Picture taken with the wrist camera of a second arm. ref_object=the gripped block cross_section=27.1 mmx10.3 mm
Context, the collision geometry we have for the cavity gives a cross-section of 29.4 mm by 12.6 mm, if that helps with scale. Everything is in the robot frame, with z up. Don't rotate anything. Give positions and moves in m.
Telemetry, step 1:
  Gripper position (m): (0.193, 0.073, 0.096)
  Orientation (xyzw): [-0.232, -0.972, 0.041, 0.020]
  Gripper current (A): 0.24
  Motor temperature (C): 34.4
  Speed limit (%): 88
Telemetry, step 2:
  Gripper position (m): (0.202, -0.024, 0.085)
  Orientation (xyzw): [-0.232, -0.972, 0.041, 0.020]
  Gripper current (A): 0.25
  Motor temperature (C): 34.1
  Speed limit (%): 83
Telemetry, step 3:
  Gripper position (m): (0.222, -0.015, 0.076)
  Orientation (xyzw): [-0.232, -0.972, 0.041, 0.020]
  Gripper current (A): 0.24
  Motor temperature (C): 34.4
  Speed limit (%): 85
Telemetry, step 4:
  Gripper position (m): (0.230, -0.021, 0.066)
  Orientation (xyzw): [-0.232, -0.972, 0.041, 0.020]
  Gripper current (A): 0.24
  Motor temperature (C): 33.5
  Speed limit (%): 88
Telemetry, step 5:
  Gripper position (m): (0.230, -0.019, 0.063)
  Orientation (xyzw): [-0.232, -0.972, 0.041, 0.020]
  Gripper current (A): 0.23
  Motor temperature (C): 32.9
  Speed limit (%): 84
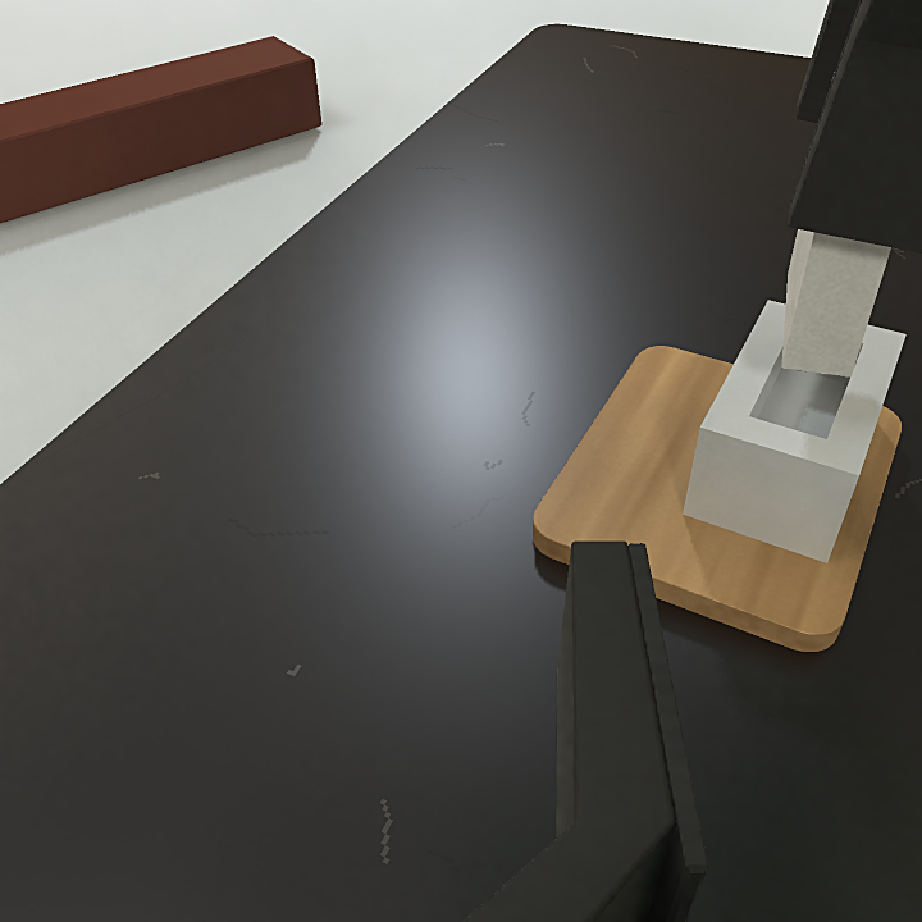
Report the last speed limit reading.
84%

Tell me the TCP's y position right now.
-0.019

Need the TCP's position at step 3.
(0.222, -0.015, 0.076)

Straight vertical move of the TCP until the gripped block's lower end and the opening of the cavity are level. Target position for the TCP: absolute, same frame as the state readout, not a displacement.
(0.230, -0.019, 0.052)
